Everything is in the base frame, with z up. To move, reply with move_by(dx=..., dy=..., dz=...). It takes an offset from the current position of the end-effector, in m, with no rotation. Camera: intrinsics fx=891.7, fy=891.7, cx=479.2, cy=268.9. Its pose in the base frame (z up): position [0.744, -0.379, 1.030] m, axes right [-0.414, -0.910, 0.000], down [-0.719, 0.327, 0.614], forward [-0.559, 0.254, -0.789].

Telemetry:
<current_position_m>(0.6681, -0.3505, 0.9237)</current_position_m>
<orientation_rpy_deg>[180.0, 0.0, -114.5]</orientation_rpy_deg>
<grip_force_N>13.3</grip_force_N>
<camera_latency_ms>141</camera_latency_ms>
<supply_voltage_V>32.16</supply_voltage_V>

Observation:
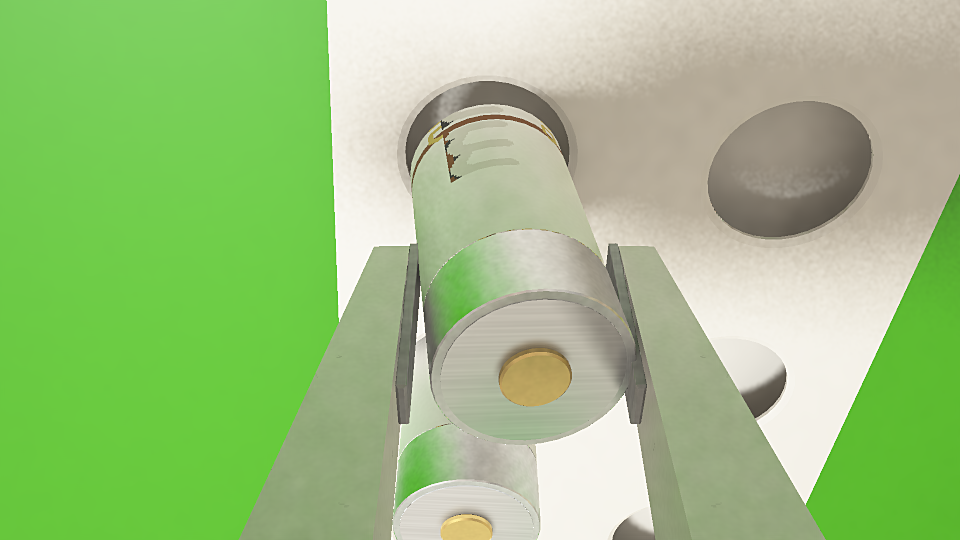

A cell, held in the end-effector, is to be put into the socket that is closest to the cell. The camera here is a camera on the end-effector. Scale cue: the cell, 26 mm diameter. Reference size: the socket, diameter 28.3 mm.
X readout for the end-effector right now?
0.6681 m
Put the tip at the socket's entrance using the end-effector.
move_by(dx=0.0008, dy=-0.0005, dz=-0.0034)
